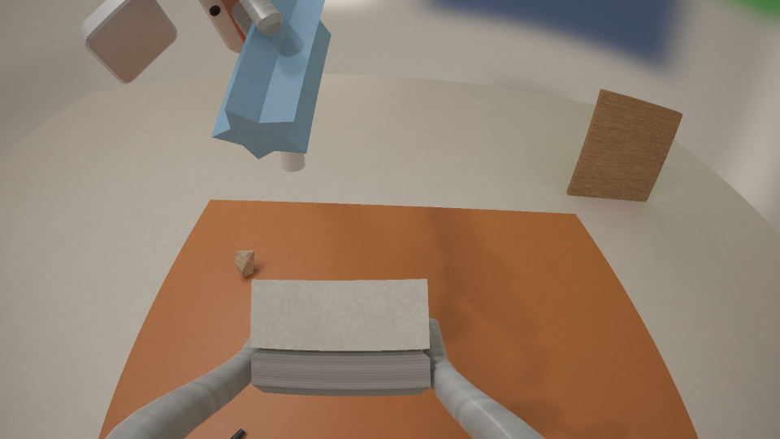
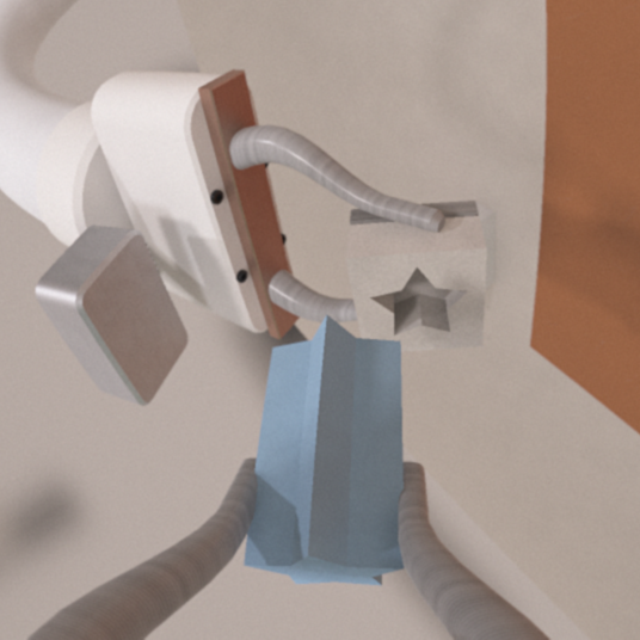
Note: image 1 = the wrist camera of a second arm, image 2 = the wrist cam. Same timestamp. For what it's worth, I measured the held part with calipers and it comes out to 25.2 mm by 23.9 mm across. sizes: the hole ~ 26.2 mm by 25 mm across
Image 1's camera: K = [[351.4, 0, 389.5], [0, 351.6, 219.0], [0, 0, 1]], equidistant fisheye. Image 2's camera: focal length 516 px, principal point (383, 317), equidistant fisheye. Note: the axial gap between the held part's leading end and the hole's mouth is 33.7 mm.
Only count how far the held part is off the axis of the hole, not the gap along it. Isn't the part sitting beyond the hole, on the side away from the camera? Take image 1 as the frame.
No

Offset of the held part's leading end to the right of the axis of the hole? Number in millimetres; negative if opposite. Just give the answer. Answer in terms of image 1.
-23.2

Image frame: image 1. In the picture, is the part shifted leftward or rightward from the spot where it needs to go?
It's shifted leftward.
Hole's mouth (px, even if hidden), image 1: (344, 287)
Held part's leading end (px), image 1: (258, 137)
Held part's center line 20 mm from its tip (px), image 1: (275, 73)
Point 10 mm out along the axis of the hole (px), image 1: (344, 248)
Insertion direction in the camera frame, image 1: [0.02, 0.96, -0.28]
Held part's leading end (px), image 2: (338, 356)
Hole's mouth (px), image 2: (420, 305)
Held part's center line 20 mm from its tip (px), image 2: (333, 448)
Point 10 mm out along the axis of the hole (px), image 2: (421, 333)
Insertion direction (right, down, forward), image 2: [0.01, -0.71, 0.70]
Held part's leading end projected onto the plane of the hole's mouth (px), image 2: (349, 251)
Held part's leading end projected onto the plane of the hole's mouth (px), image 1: (245, 279)

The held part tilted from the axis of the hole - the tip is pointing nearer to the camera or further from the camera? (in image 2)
Nearer

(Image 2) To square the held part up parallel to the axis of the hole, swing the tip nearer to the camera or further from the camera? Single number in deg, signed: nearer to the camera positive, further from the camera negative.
-5
